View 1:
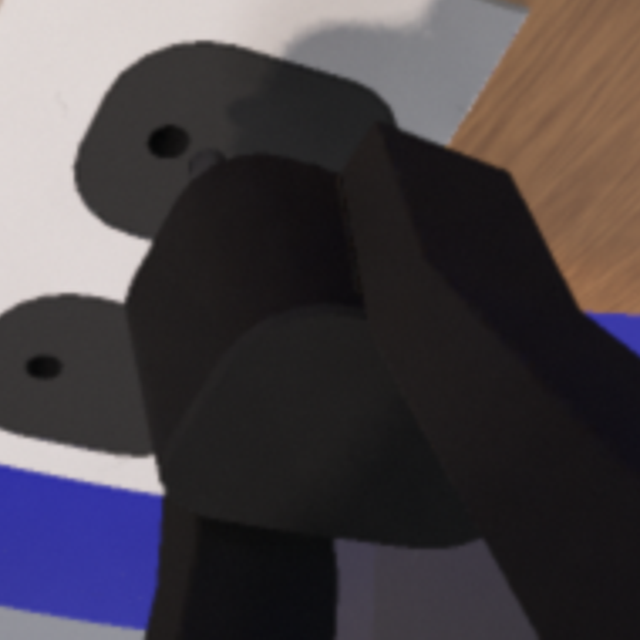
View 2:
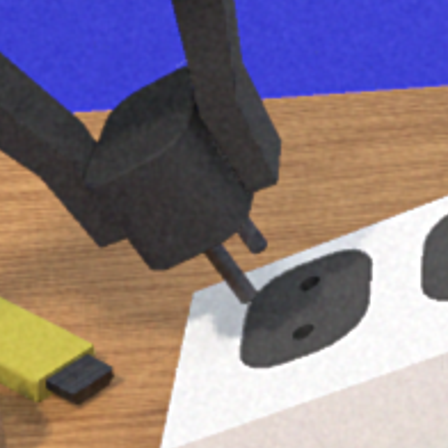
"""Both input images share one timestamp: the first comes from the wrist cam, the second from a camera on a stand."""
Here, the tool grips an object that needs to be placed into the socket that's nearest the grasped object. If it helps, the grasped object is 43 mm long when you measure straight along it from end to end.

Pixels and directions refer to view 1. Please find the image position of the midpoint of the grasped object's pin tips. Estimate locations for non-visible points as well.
(280, 185)

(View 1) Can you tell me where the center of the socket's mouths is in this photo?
(238, 161)

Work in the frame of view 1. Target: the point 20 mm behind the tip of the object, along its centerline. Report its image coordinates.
(325, 291)

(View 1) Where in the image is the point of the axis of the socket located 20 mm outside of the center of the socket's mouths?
(266, 269)

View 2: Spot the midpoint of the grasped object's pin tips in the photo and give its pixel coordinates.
(255, 273)

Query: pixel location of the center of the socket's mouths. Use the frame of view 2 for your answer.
(306, 307)

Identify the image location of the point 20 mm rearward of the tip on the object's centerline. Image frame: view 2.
(204, 204)

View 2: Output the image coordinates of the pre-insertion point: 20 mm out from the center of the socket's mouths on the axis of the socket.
(265, 235)

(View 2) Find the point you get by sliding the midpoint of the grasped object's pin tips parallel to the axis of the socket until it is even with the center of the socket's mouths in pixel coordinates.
(280, 316)

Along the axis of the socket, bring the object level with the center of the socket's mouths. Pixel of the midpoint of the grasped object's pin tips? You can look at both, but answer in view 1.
(262, 123)

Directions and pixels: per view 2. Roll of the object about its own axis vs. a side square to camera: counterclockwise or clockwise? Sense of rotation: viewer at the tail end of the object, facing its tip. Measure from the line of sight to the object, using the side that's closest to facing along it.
clockwise

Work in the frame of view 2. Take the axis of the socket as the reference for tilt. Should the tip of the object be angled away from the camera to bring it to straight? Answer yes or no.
yes

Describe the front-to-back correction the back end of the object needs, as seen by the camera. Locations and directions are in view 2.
Leaning toward the camera

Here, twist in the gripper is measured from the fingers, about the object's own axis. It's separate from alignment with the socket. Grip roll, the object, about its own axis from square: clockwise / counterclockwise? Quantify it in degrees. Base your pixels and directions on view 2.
0 degrees

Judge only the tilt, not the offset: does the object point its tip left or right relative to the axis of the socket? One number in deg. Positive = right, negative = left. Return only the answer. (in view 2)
6

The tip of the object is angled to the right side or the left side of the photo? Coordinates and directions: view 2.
It is angled to the right side.

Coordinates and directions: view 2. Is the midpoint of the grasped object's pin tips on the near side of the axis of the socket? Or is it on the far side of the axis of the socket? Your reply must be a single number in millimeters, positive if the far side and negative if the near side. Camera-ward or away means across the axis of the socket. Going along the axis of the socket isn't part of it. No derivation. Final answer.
2.4

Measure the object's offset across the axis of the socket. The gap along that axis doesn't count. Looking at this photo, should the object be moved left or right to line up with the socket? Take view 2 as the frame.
It should be moved right.

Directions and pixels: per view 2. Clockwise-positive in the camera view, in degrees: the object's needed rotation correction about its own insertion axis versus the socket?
-2°

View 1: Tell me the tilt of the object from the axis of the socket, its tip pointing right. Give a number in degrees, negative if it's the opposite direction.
-4

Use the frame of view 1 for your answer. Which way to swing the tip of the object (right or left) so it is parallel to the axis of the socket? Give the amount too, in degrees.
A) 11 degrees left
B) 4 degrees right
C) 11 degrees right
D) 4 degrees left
B
